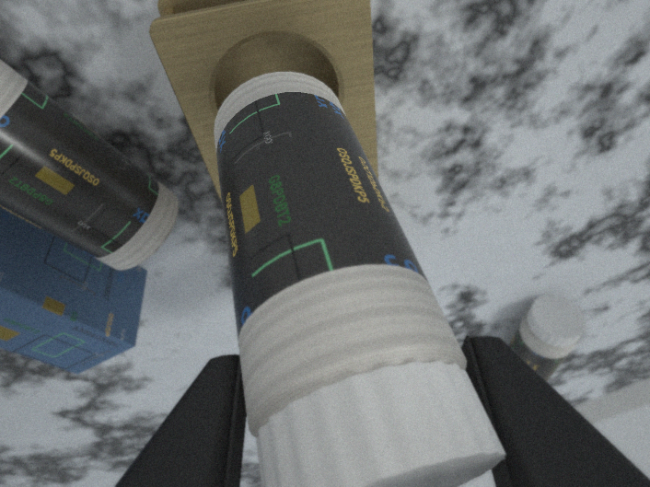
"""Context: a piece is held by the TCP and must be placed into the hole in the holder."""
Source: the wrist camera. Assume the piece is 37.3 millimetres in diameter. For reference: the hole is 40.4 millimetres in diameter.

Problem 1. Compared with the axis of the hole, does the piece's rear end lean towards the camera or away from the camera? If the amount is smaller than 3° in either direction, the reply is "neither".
neither
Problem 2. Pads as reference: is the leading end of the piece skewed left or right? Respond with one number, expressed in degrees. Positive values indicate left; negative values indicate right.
+12
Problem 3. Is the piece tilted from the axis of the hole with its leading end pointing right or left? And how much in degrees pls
Left, 4°
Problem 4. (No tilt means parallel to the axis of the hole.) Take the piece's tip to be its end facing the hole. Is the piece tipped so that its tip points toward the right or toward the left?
Its tip points toward the left.
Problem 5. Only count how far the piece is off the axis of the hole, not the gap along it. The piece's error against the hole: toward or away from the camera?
Toward
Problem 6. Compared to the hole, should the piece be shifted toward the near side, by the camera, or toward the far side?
Toward the far side, 1.5 mm.
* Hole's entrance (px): (278, 98)
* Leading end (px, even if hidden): (279, 127)
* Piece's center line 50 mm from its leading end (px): (320, 265)
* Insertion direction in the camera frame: [-0.17, -0.70, 0.70]
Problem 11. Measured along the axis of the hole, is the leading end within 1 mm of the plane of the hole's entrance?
No
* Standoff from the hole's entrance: 18.8 mm
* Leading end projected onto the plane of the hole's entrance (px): (274, 95)
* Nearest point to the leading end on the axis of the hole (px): (284, 131)
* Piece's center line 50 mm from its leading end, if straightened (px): (302, 263)
